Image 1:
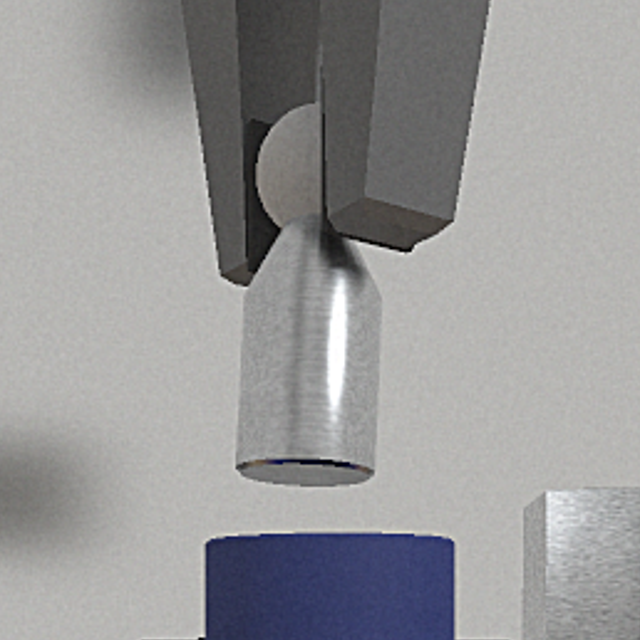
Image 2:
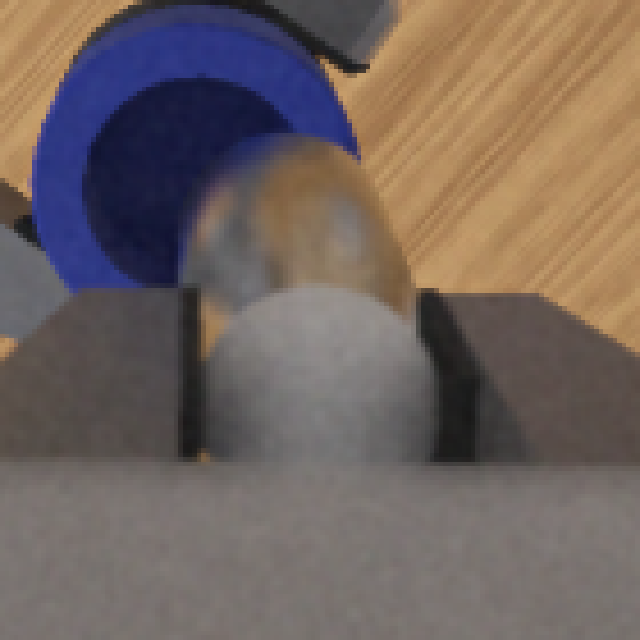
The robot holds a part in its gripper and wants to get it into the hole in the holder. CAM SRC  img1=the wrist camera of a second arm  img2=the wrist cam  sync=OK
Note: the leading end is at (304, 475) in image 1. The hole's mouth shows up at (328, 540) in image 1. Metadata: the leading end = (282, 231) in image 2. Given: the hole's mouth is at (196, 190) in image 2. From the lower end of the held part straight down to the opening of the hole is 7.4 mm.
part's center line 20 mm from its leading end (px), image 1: (313, 291)
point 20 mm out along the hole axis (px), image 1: (329, 343)
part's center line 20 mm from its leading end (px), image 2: (301, 327)
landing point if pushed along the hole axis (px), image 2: (277, 208)
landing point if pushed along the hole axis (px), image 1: (304, 544)

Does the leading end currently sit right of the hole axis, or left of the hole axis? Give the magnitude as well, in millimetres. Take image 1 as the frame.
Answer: left, 2.5 mm

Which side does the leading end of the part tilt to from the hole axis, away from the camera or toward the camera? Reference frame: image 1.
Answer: toward

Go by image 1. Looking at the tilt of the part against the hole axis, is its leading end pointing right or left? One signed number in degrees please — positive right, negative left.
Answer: -2

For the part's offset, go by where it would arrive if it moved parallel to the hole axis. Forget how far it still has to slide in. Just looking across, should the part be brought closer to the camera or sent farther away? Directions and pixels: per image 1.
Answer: closer

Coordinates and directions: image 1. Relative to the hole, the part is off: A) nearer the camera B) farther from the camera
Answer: B
